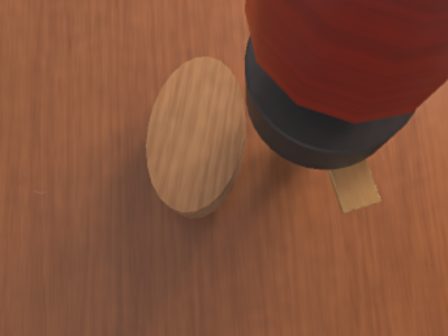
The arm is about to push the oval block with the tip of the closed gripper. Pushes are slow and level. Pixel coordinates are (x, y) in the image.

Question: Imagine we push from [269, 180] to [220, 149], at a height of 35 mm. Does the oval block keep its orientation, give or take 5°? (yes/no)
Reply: yes
